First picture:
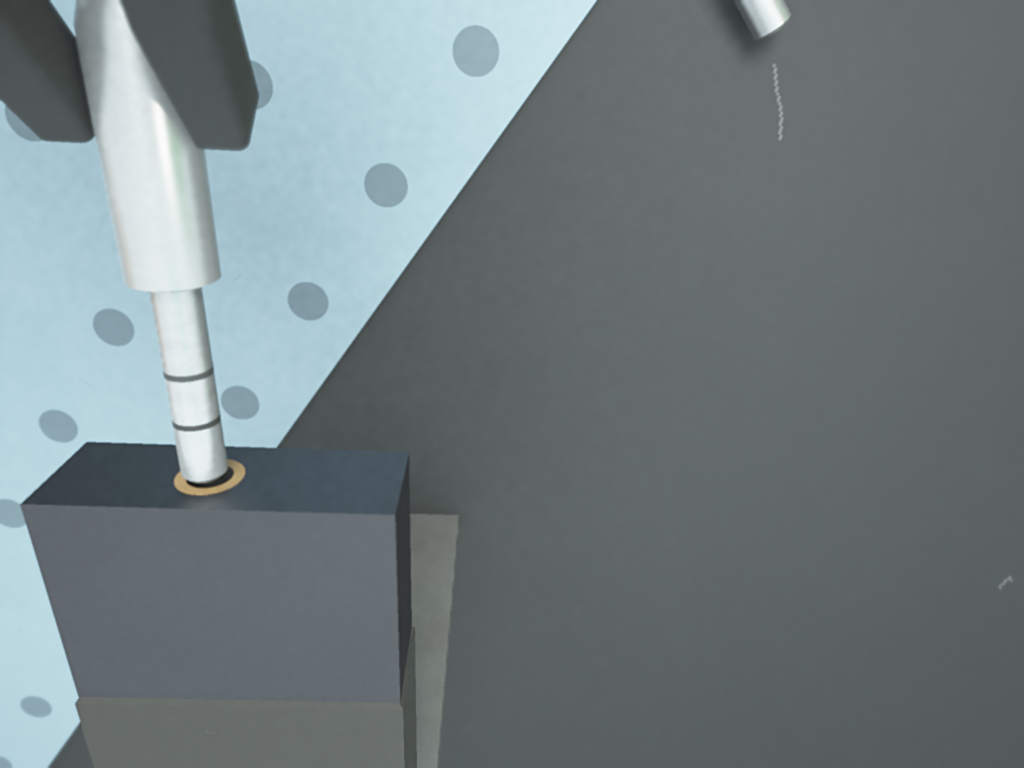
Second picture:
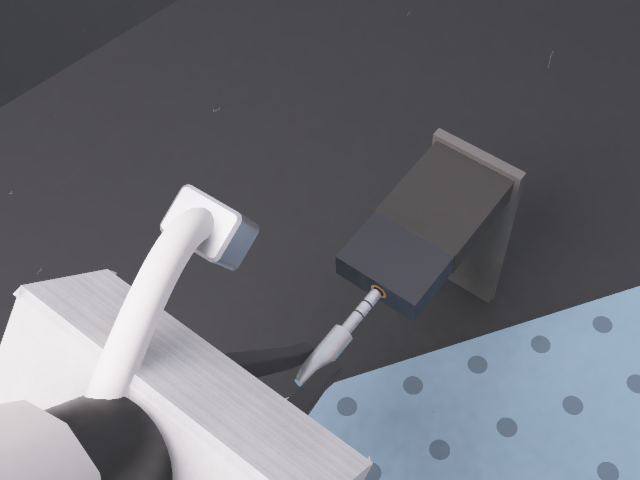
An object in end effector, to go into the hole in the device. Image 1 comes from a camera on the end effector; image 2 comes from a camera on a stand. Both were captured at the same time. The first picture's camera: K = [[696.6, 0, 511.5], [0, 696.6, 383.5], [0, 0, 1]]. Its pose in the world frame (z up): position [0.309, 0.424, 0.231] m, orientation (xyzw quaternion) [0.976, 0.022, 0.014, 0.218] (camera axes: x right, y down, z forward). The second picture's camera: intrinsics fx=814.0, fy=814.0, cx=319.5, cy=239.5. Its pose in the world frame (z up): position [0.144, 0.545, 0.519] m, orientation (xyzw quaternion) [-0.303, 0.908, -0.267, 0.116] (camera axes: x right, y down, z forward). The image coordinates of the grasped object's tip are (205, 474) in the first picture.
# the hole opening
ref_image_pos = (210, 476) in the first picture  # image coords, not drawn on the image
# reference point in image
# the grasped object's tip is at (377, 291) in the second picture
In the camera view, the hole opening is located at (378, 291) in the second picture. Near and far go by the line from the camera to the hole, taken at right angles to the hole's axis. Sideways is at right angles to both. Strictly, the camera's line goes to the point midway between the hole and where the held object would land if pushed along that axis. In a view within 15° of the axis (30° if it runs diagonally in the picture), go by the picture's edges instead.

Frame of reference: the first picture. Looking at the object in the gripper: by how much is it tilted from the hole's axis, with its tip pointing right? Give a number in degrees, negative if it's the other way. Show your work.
Tip at (205, 474)
50 mm back along its center line: (146, 112)
If it were straight, that would be at (146, 112)
The difference has a component of 0.0 px right
At about 9.54 px/mm, that's 0.0 / 9.54 = 0.0 mm
Its tail end leans asin(0.0 / 50) = 0° that way
So: 0

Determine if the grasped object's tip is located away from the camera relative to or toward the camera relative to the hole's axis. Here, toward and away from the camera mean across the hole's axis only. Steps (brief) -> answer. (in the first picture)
The first picture: tip at (205, 474), hole at (210, 476)
The second picture: tip at (377, 291), hole at (378, 291)
Let g be the gap along the axis, d the offset away from the first picture's camera, and s the offset to the right in the first picture
s ≈ -0.6 mm
In the first picture it looks 0.3 mm out along the axis: 0.86 g + 0.52 d = 0.3
In the second picture it looks -0.4 mm across the axis (right is positive): 0.68 d - 0.73 s = -0.4
Solving: g = 1.1 mm, d = -1.2 mm
So: toward

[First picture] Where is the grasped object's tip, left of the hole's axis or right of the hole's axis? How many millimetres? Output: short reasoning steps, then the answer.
Tip at (205, 474), hole at (210, 476)
Gap along the axis ≈ 1.1 mm
Pushed straight in, it lands at (206, 481)
Its miss has a component of 4.2 px left
Scale that way ≈ 7.37 px/mm
Offset = 4.2 / 7.37 = 0.6 mm
So: 0.6 mm left
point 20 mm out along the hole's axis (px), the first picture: (190, 353)
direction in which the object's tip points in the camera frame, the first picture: [-0.05, 0.90, 0.43]
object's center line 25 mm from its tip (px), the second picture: (349, 325)
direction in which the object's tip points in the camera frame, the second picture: [0.61, -0.67, 0.41]
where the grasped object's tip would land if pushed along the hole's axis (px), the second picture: (378, 290)
